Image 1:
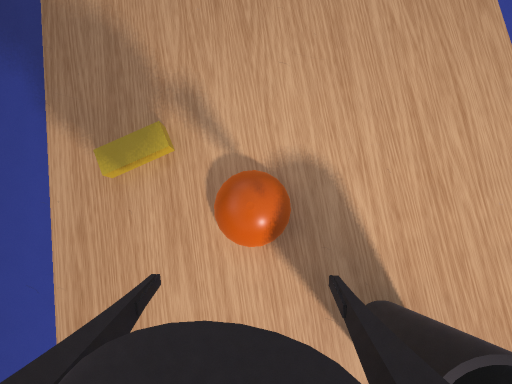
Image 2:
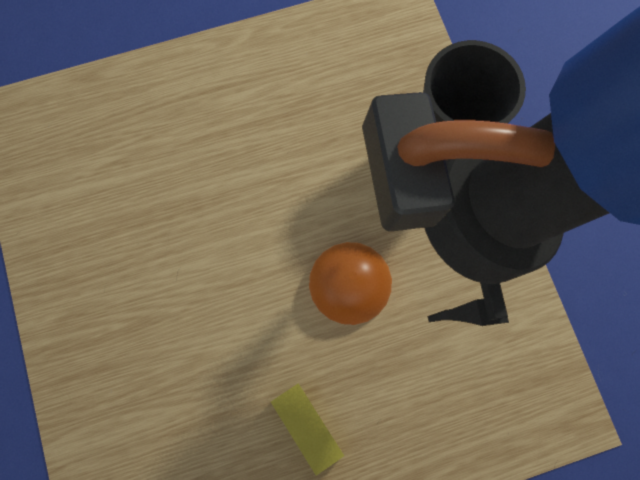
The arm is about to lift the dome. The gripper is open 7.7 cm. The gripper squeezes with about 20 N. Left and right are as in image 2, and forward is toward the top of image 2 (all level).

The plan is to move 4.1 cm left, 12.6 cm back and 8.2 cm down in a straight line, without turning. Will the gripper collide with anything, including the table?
Yes
